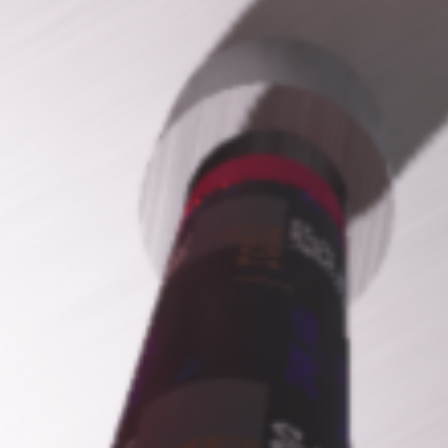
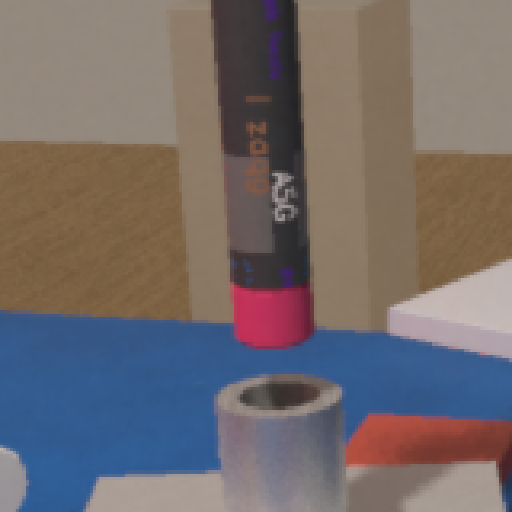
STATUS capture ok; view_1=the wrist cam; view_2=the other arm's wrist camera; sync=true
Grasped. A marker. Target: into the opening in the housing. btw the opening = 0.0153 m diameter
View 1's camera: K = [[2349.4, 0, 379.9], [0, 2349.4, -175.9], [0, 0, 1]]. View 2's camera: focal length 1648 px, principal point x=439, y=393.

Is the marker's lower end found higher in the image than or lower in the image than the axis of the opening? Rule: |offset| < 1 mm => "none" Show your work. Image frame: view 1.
Leading end at x=263, y=235, opening at x=266, y=210
Gap along the axis ≈ 11.2 mm
Pushed straight in, it lands at x=266, y=209
Its miss has a component of 1.4 px toward the top of the picture
Scale that way ≈ 10.79 px/mm
Offset = 1.4 / 10.79 = 0.1 mm
Final answer: none
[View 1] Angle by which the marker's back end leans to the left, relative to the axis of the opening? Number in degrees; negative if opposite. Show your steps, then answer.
Leading end at x=263, y=235
50 mm back along its center line: x=239, y=404
If it were straight, that would be at x=241, y=399
The difference has a component of 2.0 px to the left
At about 15.17 px/mm, that's 2.0 / 15.17 = 0.1 mm
Its back end leans asin(0.1 / 50) = 0° that way
Final answer: 0
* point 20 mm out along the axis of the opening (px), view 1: x=260, y=260
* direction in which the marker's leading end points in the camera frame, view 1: [-0.02, -0.05, 1.00]
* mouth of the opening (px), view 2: x=279, y=395
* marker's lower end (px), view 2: x=275, y=338
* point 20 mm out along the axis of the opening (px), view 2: x=272, y=292
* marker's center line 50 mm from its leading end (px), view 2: x=257, y=65
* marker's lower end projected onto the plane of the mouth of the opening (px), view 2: x=279, y=395
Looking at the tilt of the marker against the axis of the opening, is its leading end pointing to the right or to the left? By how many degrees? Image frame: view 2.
0°
